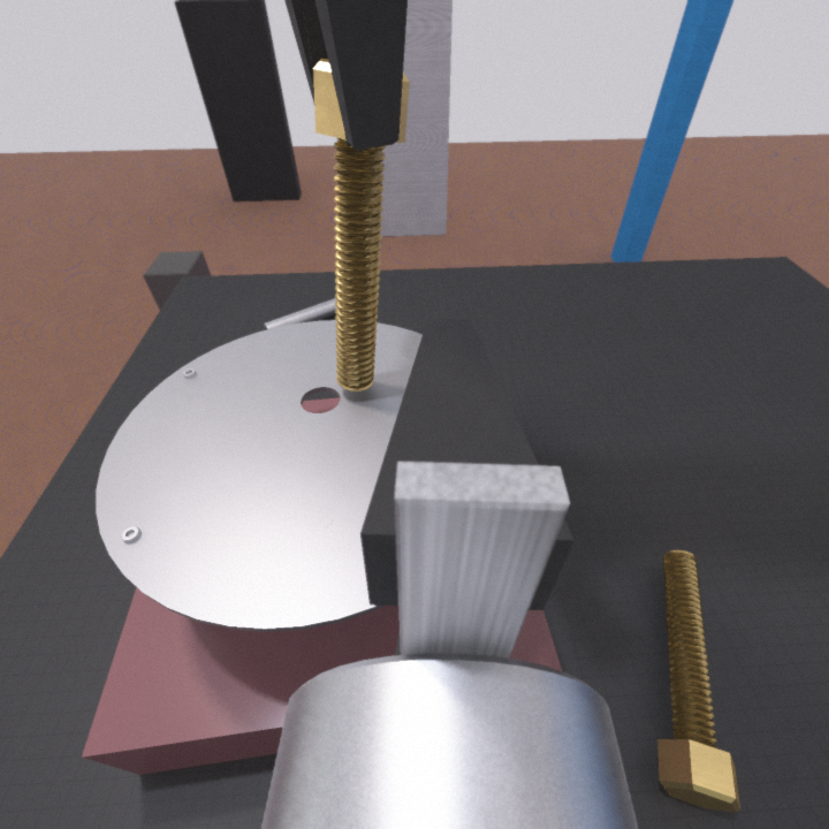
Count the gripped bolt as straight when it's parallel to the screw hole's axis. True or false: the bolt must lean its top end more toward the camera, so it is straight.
True
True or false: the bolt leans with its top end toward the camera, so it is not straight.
False
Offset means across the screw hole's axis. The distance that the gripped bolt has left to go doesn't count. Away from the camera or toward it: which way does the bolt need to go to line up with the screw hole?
toward
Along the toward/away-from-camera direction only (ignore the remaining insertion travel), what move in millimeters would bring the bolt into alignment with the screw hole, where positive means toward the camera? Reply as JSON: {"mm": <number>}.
{"mm": 2.3}
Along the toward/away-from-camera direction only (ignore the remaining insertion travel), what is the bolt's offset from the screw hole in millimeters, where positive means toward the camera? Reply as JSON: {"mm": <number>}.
{"mm": -2.3}
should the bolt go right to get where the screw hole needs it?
no
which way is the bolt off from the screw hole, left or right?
right
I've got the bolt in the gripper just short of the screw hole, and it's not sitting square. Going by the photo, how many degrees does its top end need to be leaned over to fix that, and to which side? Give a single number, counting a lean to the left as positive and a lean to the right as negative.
8°
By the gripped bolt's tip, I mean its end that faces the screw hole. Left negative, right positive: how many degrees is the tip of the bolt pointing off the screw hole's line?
-8°
